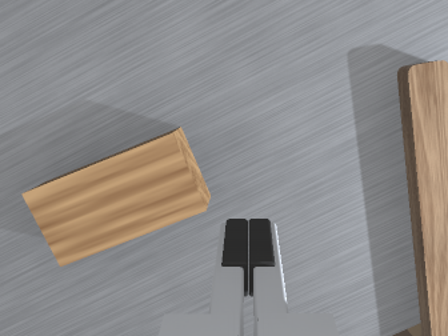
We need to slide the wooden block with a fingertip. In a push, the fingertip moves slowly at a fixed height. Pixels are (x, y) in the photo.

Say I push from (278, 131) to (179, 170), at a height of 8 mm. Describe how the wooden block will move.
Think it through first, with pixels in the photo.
In the photo, it goes mostly left.
The center of mass is at (122, 194). Projected to the push's height, it's at (125, 191).
The push's line passes through the center of mass.
Pushing left, through the center of mass, slides it with almost no turn.
Answer: It slides along with almost no turn.
